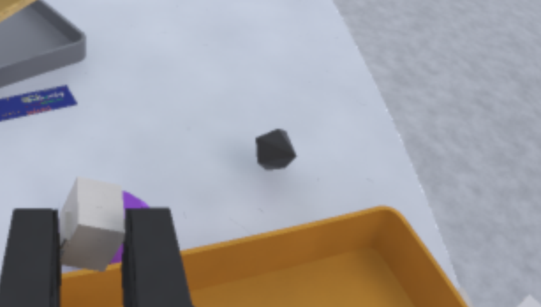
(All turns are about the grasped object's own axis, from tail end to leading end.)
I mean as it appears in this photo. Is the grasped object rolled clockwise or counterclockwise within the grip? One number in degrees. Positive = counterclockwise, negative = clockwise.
-19
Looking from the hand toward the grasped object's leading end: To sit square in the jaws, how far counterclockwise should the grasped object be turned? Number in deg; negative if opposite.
19
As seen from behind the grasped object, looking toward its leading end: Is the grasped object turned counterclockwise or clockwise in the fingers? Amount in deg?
19° clockwise
